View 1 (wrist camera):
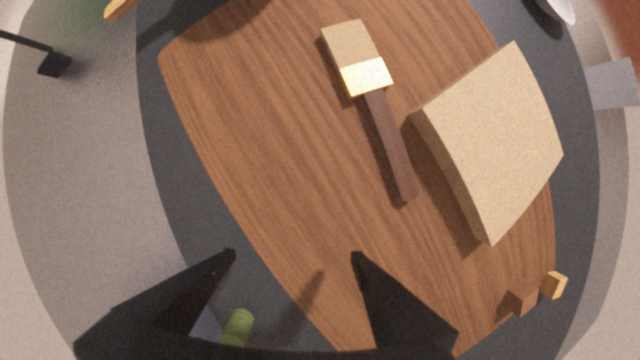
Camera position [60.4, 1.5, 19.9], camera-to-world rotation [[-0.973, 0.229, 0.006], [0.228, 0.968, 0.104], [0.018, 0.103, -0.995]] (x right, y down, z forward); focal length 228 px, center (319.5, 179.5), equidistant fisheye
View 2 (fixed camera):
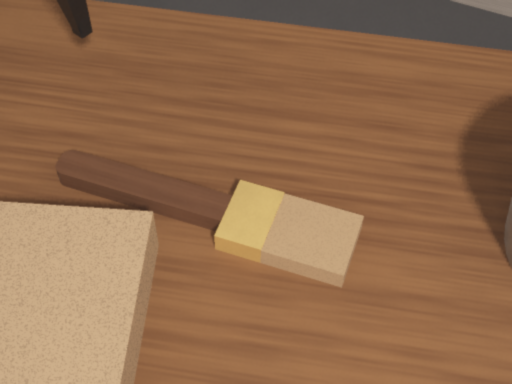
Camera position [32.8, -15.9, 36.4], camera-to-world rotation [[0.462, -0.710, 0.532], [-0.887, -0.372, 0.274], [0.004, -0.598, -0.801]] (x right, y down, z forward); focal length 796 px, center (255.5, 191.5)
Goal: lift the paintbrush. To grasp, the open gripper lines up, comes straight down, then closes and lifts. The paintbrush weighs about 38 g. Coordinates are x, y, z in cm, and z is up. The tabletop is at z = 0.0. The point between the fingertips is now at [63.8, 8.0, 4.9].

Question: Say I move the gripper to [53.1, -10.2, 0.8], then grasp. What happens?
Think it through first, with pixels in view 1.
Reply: Open fingertips: [319, 19] and [405, 27]
Their height above the table: 0.8 cm
Way in: clear.
The fingers overlap it by 0.4 cm from their tips.
They meet a corner or a slope.
That's too steep for friction to hold.
Answer: It slips out as the fingers close.
